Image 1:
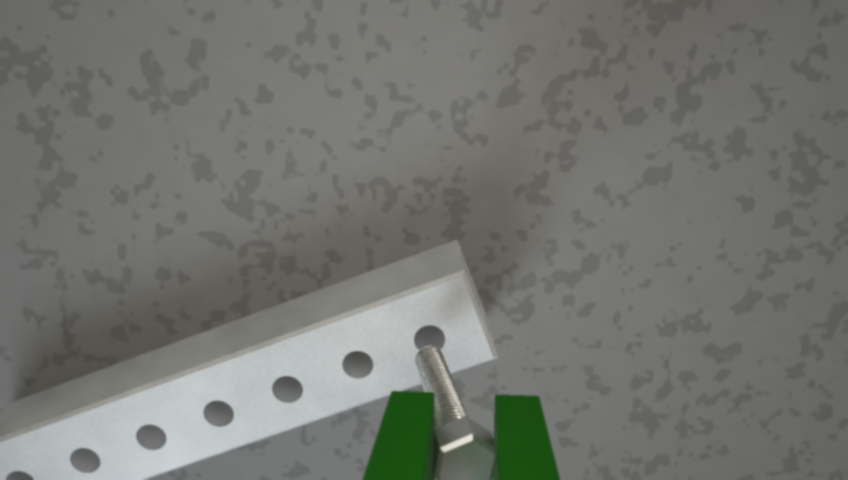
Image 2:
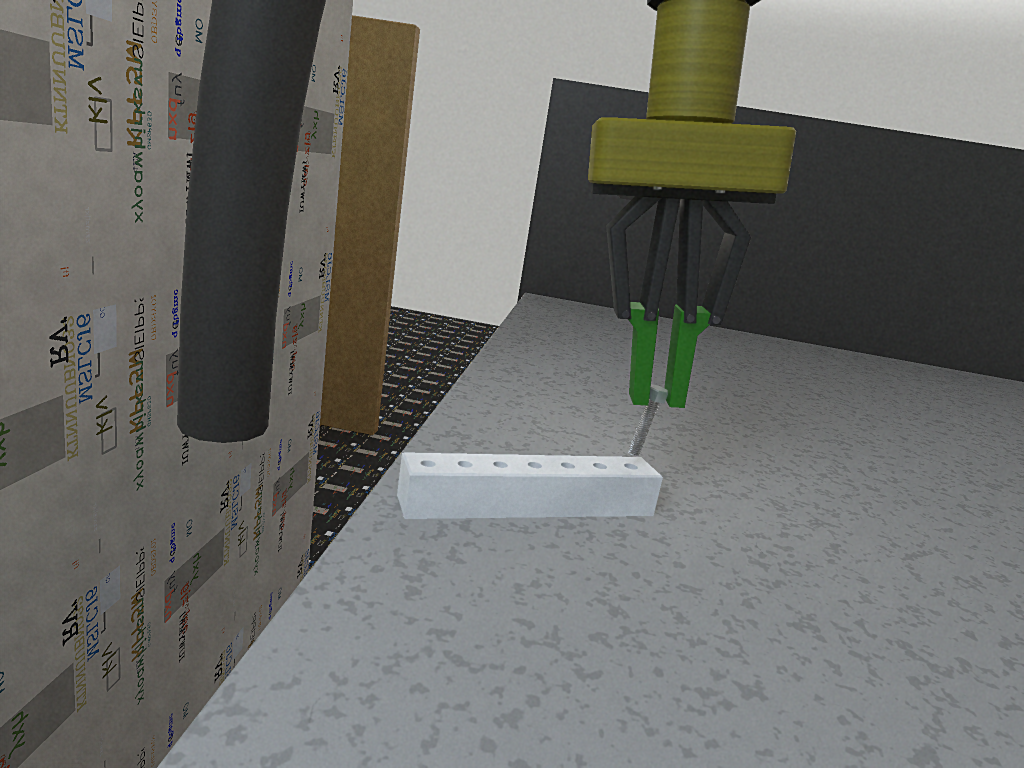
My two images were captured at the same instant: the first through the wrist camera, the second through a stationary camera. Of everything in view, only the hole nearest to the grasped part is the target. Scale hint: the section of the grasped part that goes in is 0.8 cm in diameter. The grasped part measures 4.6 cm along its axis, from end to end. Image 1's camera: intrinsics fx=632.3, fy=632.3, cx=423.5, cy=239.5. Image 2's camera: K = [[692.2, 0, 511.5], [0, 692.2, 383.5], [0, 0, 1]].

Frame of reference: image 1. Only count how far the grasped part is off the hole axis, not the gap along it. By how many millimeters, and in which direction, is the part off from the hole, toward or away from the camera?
0.8 mm away from the camera

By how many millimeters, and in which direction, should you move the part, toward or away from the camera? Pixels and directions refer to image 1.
0.8 mm toward the camera

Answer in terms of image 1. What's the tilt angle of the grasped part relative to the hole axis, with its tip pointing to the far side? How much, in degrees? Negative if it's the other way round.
-1

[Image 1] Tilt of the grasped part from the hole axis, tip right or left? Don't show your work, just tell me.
Left

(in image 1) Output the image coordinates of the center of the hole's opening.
(429, 339)

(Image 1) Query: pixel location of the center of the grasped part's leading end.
(428, 357)

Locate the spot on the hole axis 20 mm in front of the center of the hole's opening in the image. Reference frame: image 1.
(431, 374)

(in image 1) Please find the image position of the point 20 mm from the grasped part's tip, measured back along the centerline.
(442, 397)

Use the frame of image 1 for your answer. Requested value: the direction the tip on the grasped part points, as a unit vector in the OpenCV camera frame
[-0.16, -0.30, 0.94]

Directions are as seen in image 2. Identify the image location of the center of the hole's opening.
(631, 466)

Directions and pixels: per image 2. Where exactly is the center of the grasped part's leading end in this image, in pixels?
(633, 453)

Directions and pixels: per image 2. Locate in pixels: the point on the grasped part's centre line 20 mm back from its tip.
(644, 425)

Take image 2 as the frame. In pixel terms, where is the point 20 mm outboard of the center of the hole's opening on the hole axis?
(637, 438)

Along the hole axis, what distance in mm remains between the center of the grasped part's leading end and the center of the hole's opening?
9.4 mm

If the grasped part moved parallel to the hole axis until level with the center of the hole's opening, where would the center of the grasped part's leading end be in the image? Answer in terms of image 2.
(630, 466)

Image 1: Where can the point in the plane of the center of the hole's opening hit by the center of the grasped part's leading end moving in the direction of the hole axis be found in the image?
(427, 342)
